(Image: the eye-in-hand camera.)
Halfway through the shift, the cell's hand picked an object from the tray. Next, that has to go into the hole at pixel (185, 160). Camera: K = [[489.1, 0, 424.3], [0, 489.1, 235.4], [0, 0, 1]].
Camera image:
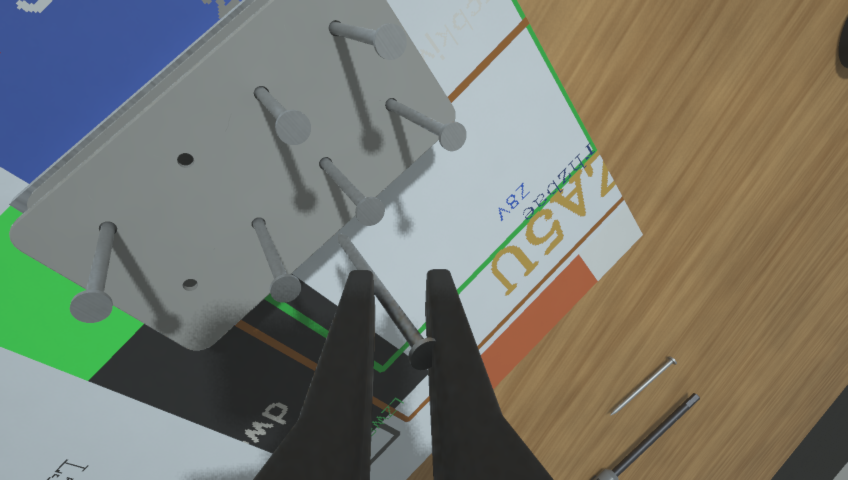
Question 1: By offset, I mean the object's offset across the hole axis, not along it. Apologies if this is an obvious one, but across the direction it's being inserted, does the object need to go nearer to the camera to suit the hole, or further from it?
nearer
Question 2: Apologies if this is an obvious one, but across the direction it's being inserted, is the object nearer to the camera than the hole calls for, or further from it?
further
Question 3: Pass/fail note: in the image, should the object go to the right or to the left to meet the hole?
To the left
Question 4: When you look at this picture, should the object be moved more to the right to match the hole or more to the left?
left
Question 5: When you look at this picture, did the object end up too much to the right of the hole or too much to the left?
right
